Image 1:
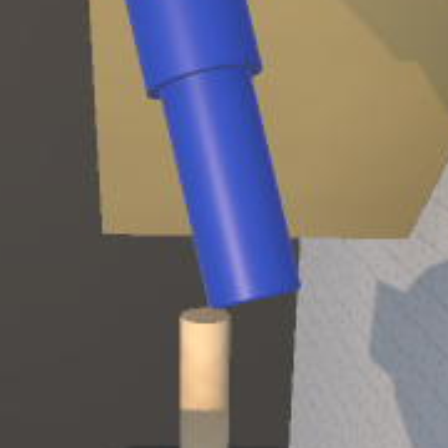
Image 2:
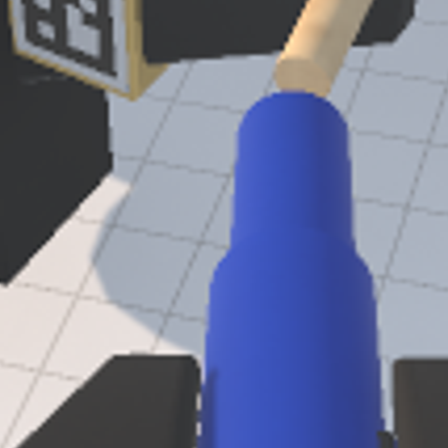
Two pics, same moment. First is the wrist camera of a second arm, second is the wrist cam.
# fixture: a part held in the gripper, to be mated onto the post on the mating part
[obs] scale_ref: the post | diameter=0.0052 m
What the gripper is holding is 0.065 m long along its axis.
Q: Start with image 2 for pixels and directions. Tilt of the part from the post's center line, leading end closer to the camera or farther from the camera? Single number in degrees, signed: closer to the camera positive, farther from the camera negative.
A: -19
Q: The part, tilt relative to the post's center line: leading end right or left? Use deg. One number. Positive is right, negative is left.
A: -12
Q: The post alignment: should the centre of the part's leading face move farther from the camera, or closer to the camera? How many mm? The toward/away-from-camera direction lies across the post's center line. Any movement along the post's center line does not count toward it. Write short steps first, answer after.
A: Image 2: leading end at (293, 138), post at (301, 80)
Image 1: leading end at (255, 299), post at (205, 315)
Let g be the gap along the axis, d the offset away from image 2's camera, and s the offset to the right in image 2
s ≈ 1.5 mm
In image 2 it looks 4.9 mm out along the axis: 0.7 g + 0.71 d - 0.01 s = 4.9
In image 1 it looks 1.7 mm out along the axis: 0.95 g - 0.1 d + 0.31 s = 1.7
Solving: g = 1.8 mm, d = 5.1 mm
So: Closer, 5.1 mm
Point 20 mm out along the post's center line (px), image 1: (206, 125)
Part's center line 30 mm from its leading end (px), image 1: (190, 23)
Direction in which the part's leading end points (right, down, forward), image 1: [0.23, 0.97, -0.05]
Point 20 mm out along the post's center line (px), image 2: (222, 243)
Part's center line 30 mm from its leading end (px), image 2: (291, 350)
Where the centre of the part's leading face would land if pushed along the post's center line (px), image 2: (299, 124)
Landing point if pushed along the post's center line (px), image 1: (255, 316)
